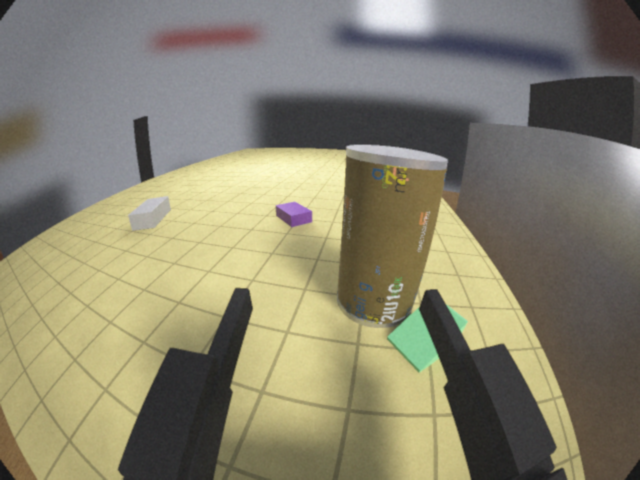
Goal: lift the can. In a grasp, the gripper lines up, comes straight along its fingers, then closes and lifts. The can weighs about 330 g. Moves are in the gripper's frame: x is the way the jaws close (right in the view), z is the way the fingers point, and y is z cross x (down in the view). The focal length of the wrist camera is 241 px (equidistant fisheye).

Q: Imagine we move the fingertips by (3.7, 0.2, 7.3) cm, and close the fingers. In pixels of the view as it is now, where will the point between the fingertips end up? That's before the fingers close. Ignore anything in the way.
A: (381, 235)

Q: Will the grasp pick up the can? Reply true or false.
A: true
